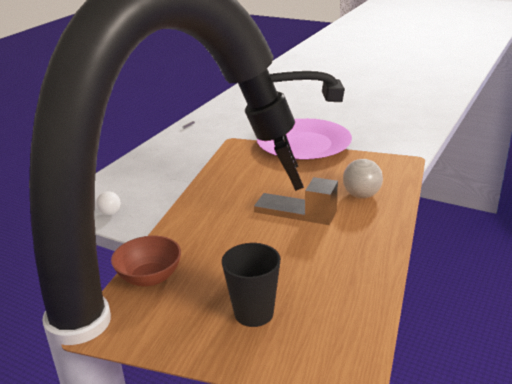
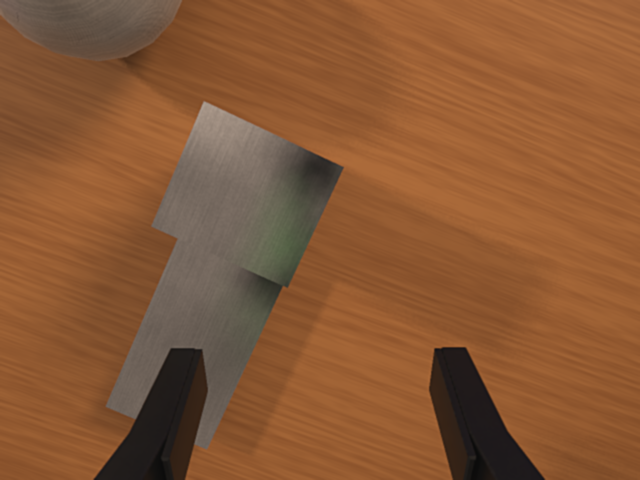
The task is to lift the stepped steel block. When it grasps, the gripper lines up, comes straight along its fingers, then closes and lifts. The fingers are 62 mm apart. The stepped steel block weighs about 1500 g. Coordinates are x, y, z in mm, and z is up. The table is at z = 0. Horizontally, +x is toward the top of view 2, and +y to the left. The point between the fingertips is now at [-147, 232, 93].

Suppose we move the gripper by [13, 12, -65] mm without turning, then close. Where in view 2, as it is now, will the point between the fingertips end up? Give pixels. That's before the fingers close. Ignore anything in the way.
[287, 274]

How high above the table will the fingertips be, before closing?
29 mm

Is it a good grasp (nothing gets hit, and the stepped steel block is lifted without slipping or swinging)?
No.
